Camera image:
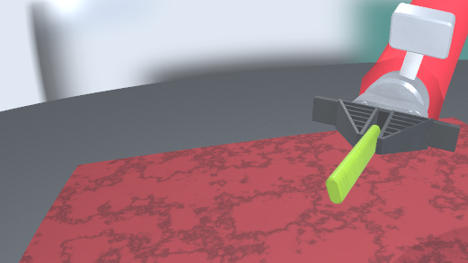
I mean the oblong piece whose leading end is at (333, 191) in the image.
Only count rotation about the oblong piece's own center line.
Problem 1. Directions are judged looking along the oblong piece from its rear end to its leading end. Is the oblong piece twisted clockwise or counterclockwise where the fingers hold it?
Clockwise
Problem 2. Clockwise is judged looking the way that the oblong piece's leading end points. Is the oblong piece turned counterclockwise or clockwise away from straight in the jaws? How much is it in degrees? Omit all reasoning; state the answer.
Clockwise, 22°
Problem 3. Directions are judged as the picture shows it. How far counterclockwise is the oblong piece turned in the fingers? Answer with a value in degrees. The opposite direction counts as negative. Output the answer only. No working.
22
